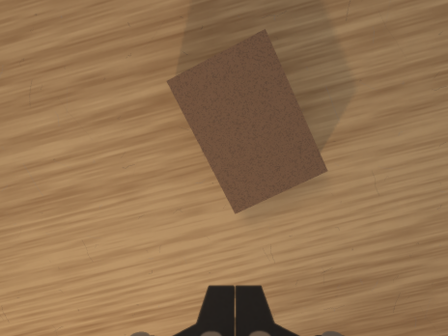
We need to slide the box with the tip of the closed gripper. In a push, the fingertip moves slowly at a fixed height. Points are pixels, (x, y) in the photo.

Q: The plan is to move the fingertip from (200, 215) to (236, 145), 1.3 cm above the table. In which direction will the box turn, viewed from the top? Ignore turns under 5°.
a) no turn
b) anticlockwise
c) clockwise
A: b
